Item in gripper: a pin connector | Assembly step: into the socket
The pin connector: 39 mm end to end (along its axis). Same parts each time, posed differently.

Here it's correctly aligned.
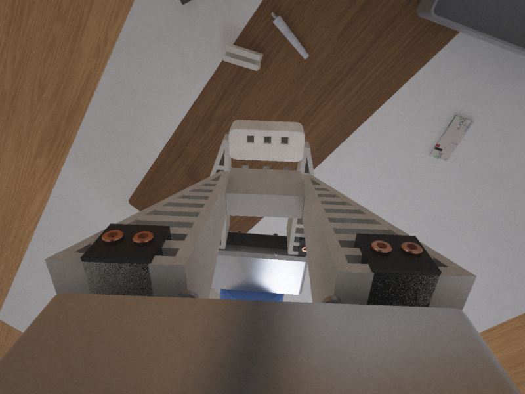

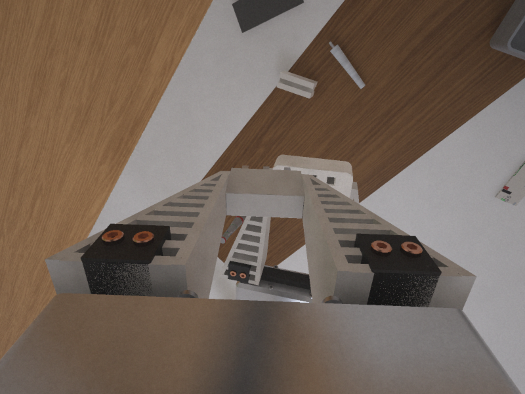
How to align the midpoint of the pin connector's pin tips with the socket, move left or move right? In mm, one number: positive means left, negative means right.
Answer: -28.9

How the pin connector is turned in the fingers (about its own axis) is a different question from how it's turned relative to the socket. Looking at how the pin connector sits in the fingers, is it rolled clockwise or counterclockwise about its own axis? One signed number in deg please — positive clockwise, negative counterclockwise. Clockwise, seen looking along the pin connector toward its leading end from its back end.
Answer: 0

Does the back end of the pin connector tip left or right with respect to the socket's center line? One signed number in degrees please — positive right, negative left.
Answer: 10

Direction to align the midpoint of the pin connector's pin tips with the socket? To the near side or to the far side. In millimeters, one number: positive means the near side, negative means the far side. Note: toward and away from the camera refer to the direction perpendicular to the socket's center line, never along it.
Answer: -9.8

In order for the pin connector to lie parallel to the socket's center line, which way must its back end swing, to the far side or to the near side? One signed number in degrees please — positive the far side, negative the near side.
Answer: -1
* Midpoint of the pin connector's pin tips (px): (266, 169)
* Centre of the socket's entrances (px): (312, 178)

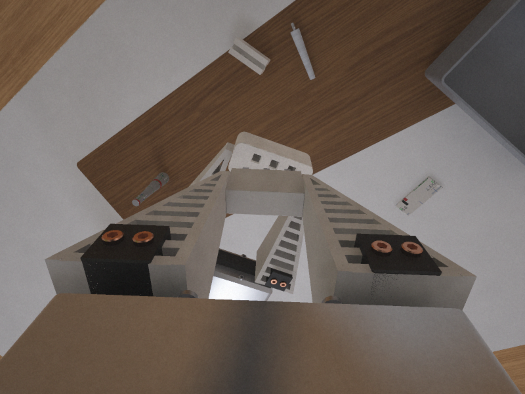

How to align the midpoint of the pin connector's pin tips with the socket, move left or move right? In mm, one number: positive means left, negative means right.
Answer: -4.5

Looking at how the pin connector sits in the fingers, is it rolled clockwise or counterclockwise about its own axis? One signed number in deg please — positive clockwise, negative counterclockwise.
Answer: 0

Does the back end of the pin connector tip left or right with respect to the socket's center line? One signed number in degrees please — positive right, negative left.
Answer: 0

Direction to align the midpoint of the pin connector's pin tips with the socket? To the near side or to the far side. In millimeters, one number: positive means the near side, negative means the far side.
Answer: -5.4

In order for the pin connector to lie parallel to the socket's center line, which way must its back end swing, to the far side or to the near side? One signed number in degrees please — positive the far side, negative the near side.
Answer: 4
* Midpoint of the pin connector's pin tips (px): (266, 171)
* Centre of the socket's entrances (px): (274, 164)

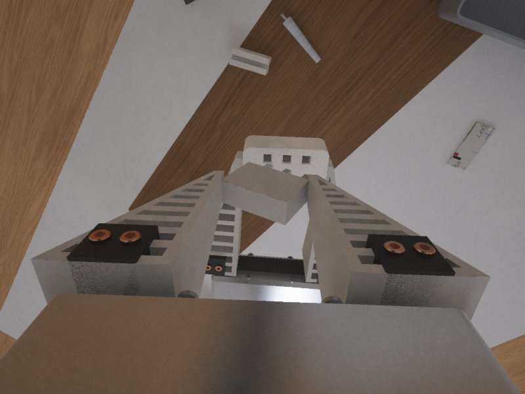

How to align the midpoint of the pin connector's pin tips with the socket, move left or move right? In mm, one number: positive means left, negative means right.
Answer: 0.2

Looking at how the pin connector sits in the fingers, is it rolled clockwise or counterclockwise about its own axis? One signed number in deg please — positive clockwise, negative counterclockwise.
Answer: 0

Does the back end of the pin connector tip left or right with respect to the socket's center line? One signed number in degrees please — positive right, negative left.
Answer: -29

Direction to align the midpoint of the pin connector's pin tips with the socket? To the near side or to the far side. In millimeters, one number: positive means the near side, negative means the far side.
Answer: 0.3

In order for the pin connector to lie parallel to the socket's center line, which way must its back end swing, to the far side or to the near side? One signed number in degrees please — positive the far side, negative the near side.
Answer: 5
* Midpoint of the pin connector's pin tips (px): (288, 172)
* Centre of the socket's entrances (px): (286, 159)

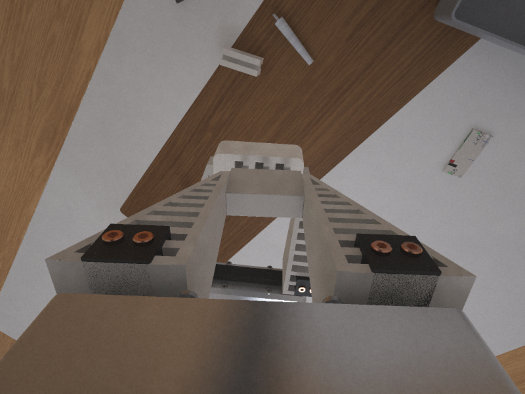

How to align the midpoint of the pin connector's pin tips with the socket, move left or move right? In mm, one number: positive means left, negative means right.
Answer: 4.3

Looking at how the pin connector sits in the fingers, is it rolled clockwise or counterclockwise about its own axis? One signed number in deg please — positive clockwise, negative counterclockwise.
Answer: 0

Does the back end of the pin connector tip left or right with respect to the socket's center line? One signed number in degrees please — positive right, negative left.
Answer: 1
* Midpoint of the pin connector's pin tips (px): (266, 169)
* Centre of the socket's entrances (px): (259, 166)

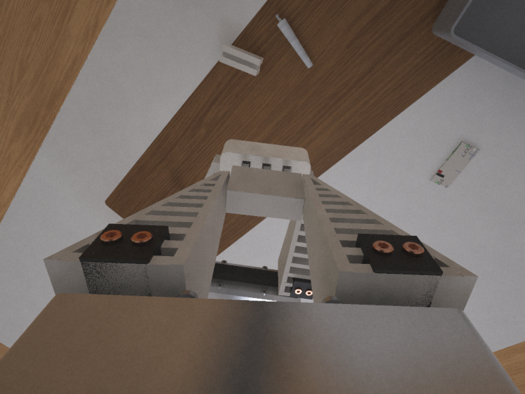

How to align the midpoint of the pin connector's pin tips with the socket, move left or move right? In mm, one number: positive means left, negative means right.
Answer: 0.0

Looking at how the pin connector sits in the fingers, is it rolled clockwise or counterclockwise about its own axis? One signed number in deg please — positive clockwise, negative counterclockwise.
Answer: 5

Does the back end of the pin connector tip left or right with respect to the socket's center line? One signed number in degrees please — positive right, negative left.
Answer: 0

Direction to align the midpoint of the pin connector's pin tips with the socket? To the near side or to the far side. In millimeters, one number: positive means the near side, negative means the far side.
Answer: -0.4

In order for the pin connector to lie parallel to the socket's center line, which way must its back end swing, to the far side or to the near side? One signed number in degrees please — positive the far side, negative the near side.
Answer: 0
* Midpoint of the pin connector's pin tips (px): (266, 169)
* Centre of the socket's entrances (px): (266, 167)

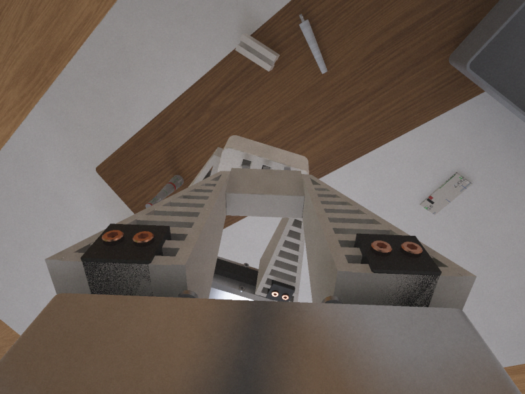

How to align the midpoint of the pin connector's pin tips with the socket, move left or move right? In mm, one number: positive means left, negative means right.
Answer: 0.3

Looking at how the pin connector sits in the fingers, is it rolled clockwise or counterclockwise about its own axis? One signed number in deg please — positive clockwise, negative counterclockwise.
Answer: 0

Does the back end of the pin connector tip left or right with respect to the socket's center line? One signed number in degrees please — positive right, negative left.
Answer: 4

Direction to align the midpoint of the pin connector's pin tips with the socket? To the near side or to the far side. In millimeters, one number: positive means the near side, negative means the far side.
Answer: -2.0

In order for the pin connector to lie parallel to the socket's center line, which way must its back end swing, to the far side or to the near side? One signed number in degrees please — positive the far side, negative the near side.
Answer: 1
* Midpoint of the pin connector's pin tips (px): (266, 169)
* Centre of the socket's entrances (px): (265, 170)
